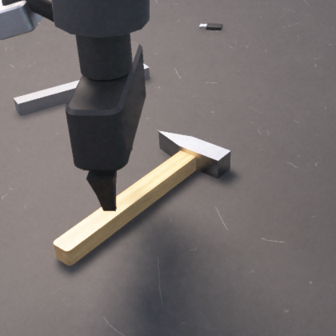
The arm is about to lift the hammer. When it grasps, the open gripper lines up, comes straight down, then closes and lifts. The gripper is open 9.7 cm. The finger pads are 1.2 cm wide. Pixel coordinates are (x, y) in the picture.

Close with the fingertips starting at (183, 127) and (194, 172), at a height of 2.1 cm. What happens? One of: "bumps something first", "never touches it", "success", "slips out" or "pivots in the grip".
success
